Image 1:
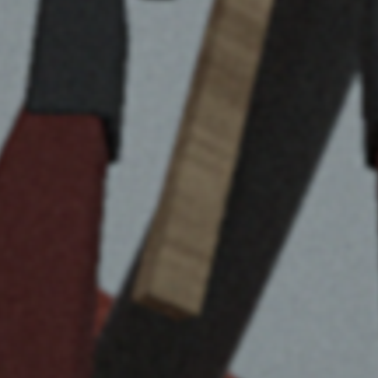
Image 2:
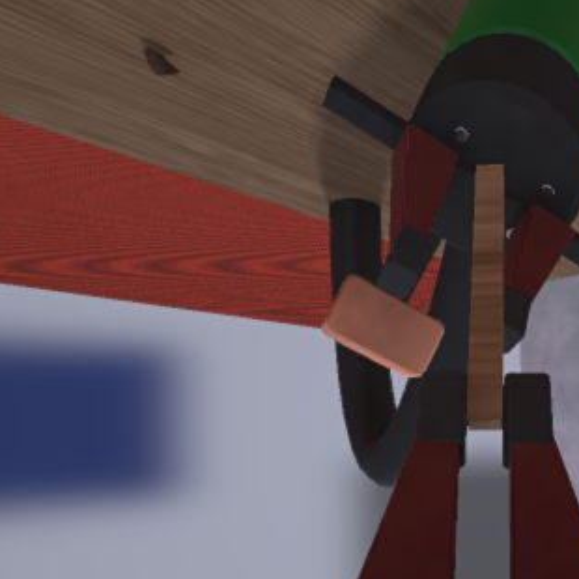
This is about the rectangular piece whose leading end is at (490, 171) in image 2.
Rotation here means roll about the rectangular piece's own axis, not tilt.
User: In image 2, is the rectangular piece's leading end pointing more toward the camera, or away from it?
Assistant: Away

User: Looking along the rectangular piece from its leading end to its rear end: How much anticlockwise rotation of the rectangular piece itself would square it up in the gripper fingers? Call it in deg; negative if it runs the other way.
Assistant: 6
